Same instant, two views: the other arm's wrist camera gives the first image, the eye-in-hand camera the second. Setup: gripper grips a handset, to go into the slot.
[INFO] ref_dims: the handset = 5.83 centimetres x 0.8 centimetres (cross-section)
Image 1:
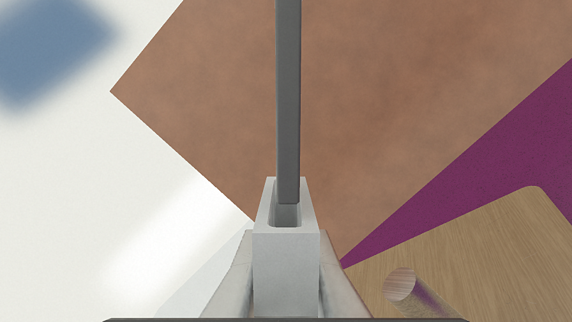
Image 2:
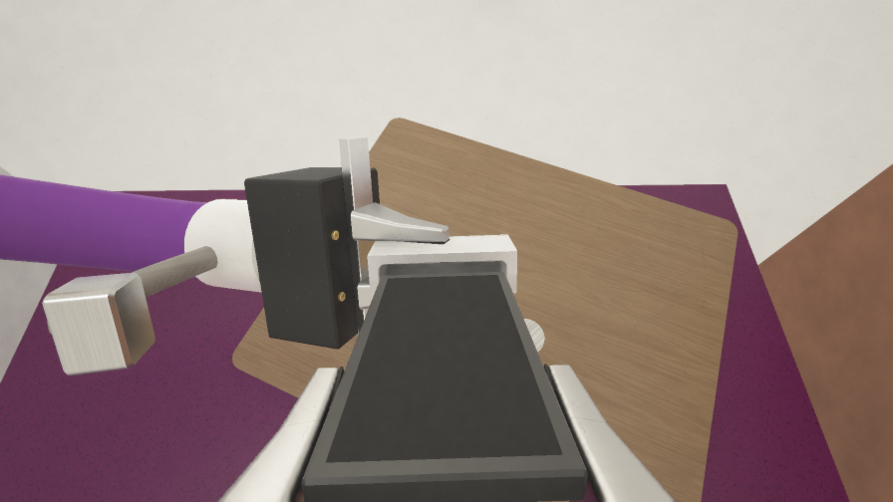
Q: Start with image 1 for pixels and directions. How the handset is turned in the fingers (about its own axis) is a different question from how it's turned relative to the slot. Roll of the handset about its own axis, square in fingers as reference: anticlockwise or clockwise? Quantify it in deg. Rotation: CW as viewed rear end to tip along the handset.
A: 1 degree anticlockwise

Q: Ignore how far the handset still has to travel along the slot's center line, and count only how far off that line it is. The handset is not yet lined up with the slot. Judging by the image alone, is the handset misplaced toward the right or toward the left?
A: Toward the right

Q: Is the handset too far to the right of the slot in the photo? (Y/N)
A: Y

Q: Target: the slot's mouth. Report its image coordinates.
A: (286, 196)

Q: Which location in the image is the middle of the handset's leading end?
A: (287, 182)

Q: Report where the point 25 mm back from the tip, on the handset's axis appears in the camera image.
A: (287, 124)

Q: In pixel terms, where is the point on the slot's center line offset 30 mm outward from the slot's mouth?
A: (286, 128)

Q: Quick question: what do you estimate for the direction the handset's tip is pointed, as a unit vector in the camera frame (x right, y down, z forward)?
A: [0.00, 0.98, 0.20]

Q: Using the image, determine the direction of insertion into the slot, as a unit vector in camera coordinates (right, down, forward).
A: [0.00, 0.98, 0.20]

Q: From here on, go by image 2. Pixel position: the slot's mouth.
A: (443, 274)

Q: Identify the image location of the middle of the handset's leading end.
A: (443, 280)

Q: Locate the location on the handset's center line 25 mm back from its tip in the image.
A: (443, 301)

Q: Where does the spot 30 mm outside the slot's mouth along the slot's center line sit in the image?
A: (443, 298)

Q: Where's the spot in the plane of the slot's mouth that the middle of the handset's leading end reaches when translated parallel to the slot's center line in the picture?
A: (443, 276)

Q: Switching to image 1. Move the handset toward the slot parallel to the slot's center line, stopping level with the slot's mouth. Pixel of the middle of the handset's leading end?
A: (287, 196)

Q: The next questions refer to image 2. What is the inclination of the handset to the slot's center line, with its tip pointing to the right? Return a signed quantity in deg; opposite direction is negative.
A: 0
